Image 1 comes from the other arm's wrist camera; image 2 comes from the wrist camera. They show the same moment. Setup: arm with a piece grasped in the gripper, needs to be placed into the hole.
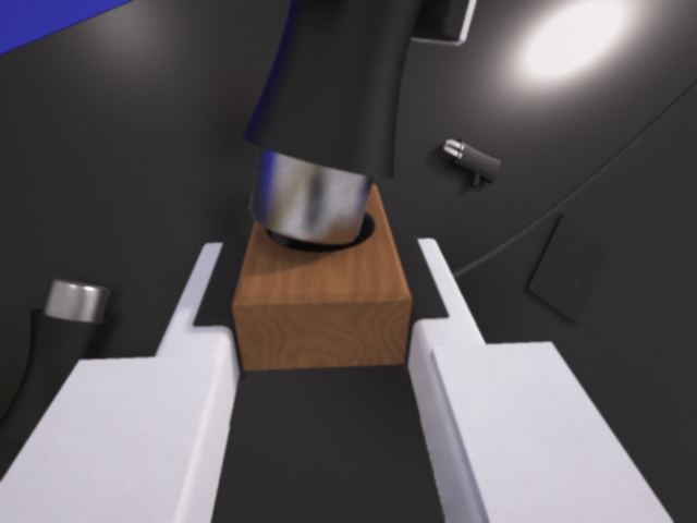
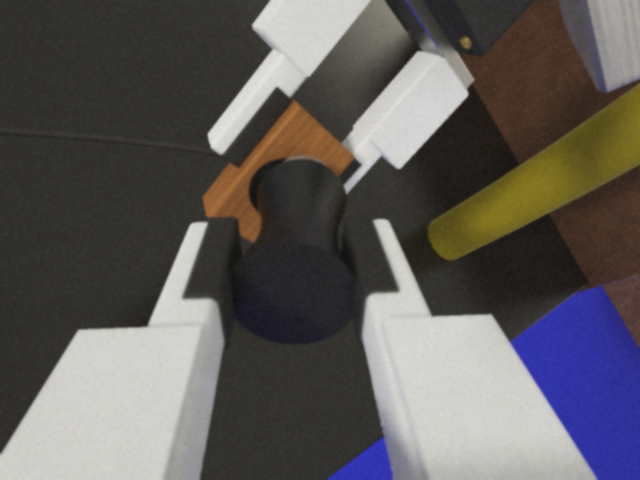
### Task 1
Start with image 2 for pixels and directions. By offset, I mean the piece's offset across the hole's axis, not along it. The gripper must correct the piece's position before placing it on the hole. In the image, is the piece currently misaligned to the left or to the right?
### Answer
To the right
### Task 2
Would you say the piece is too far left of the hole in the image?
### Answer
No
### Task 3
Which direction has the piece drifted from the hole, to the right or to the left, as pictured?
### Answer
It has drifted to the right.
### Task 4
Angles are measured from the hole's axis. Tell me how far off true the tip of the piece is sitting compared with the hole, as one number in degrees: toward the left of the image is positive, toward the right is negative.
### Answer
-20°
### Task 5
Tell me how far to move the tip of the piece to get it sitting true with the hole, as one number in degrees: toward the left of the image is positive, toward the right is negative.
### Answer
20°
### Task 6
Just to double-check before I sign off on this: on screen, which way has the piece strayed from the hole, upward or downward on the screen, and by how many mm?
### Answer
Upward, 3.4 mm
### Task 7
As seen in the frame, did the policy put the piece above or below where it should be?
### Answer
Above
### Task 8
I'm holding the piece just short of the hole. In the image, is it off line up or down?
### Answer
up
